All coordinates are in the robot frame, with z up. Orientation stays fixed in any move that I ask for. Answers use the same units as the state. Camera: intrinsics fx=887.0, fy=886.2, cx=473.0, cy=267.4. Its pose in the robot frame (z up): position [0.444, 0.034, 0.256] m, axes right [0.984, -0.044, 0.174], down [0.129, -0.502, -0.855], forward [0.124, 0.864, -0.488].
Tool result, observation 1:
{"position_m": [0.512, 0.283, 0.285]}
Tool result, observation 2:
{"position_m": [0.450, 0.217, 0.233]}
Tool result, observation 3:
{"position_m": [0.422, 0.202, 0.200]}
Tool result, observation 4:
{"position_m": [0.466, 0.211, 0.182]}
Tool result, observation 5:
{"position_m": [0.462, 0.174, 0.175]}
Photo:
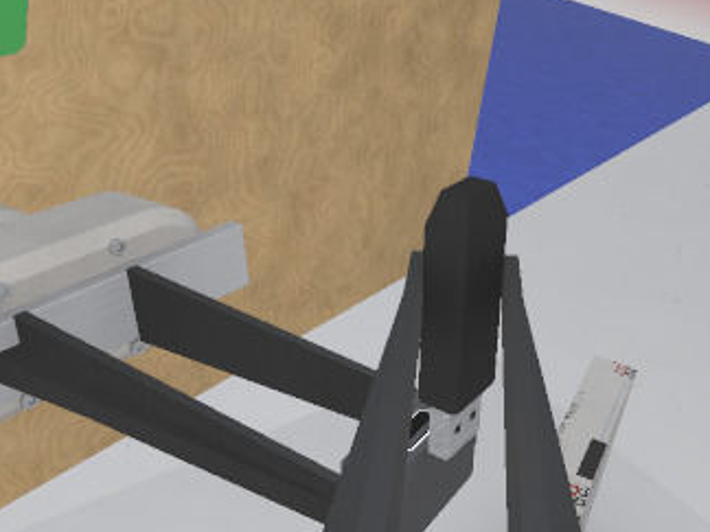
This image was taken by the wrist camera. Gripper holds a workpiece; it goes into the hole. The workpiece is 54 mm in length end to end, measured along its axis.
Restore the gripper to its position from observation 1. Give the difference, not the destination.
[0.050, 0.109, 0.110]

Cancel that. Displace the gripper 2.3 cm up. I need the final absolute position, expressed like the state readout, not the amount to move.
[0.462, 0.174, 0.198]
